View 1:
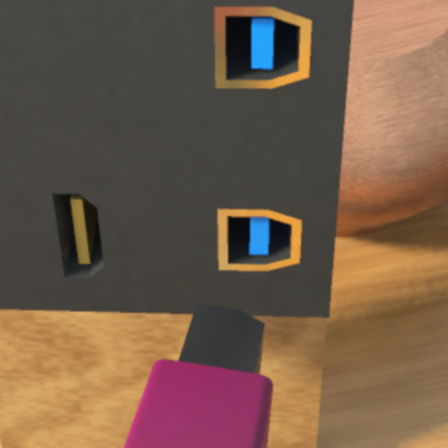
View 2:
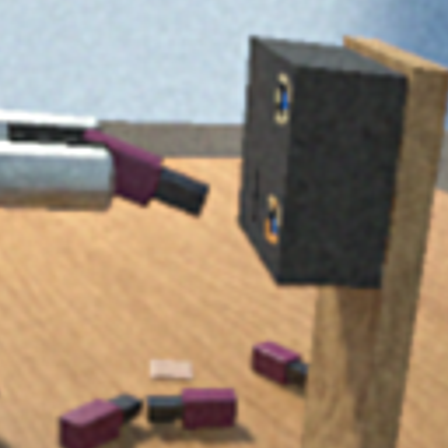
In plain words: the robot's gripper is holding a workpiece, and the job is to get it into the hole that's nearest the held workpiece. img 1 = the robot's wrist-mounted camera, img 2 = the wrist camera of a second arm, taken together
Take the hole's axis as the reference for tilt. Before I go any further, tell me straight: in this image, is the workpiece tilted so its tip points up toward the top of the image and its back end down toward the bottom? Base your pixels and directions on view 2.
No
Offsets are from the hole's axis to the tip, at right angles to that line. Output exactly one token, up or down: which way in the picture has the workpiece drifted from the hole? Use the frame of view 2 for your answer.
up
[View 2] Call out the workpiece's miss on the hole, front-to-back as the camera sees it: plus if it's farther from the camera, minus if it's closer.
+2.5 mm
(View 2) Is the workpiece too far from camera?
Yes
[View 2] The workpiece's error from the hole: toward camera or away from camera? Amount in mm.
Away from camera, 2.5 mm.
